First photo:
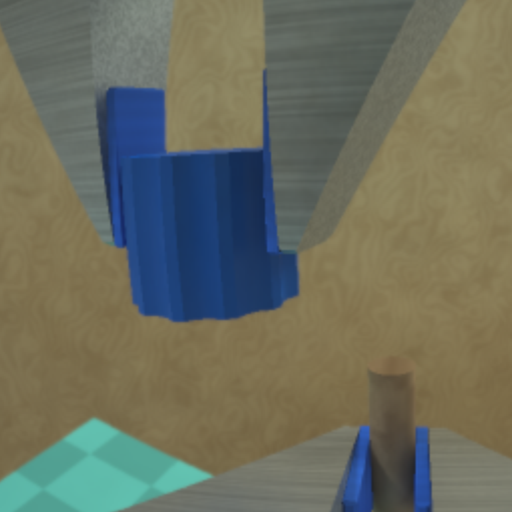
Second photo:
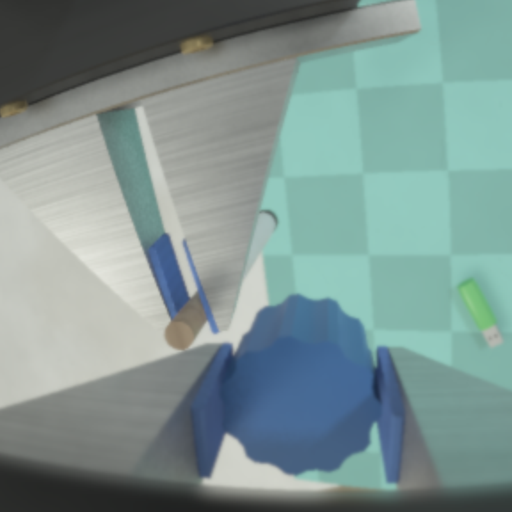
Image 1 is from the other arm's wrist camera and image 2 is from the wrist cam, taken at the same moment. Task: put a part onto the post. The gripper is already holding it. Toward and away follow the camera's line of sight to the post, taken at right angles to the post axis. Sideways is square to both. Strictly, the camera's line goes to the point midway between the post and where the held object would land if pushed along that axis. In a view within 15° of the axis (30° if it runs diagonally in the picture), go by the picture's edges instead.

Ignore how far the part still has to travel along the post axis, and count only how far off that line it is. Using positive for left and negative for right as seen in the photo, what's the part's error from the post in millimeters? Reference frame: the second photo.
-20.8 mm
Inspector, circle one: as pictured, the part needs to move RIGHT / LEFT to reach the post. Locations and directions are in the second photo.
Left
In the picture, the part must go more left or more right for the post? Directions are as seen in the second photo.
More left
